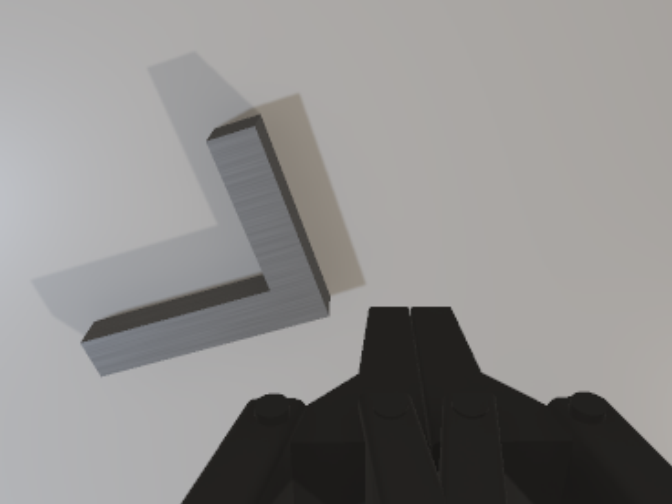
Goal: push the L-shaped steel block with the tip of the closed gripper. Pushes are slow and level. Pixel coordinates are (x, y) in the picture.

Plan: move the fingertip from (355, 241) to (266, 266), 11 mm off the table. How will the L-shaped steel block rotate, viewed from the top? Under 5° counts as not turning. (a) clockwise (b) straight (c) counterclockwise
b
